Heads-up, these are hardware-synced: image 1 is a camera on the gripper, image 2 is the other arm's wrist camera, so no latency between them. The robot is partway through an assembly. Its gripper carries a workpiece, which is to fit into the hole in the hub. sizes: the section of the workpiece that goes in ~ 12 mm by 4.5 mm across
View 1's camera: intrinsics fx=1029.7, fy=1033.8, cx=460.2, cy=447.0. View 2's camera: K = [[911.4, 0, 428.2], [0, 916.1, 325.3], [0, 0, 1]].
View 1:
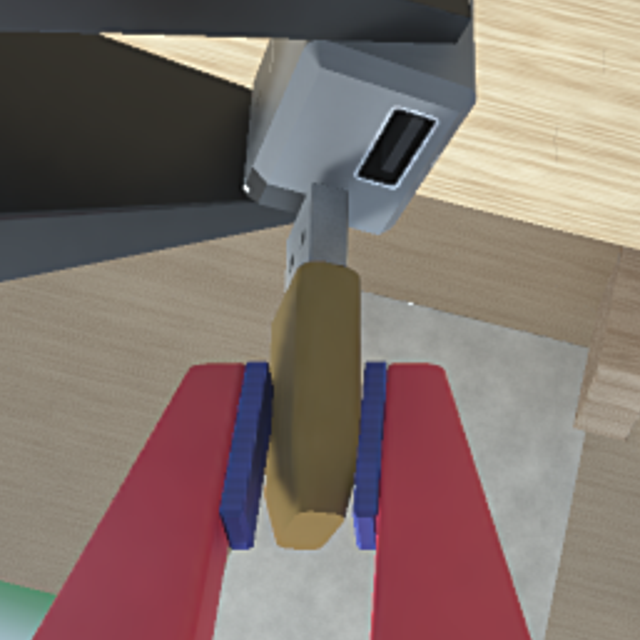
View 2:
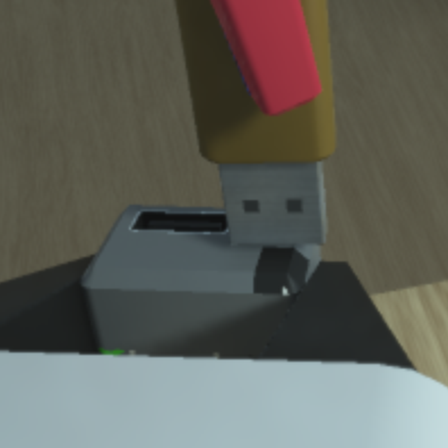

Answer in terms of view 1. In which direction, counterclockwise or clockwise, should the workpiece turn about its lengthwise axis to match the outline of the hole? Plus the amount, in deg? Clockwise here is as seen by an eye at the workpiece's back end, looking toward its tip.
3° clockwise
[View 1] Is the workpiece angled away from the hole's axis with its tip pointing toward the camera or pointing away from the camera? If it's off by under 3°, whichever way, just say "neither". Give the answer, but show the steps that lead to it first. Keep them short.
Tip at (316, 215)
30 mm back along its center line: (311, 439)
If it were straight, that would be at (305, 441)
The difference has a component of 2.4 px toward the camera
At about 3.83 px/mm, that's 2.4 / 3.83 = 0.6 mm
Its back end leans asin(0.6 / 30) = 1° that way, so its tip points away from the camera
Answer: neither
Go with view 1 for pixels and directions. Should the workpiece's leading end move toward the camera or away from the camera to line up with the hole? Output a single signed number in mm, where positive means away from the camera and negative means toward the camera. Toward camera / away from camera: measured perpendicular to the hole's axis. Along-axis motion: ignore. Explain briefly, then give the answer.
View 1: tip at (316, 215), hole at (395, 149)
View 2: tip at (279, 237), hole at (182, 222)
Let g be the gap along the axis, d the offset away from view 1's camera, and s the offset to the right in view 1
s ≈ -8.8 mm
In view 1 it looks 8.0 mm out along the axis: 0.76 g + 0.65 d + 0.03 s = 8.0
In view 2 it looks 11.7 mm across the axis (right is positive): 1.0 d - 0.01 s = 11.7
Solving: g = 0.9 mm, d = 11.6 mm
Answer: -11.6
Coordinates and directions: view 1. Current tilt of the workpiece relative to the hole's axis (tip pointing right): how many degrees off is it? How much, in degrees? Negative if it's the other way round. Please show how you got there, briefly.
Tip at (316, 215)
30 mm back along its center line: (311, 439)
If it were straight, that would be at (305, 441)
The difference has a component of 6.3 px right
At about 9.26 px/mm, that's 6.3 / 9.26 = 0.7 mm
Its back end leans asin(0.7 / 30) = 1° that way, so its tip points left
Answer: -1
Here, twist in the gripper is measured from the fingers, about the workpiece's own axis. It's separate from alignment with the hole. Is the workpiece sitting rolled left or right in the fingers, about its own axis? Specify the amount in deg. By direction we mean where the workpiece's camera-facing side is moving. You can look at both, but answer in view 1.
23° right
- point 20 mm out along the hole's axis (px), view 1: (393, 301)
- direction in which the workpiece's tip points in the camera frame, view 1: [-0.04, -0.90, 0.43]
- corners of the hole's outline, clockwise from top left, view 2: (141, 211), (232, 214), (224, 233), (130, 230)
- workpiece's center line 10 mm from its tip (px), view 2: (271, 165)
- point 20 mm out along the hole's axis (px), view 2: (158, 77)
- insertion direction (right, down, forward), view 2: [-0.02, 0.80, 0.60]
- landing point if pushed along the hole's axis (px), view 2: (280, 243)
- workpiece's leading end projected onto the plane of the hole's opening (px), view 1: (317, 208)
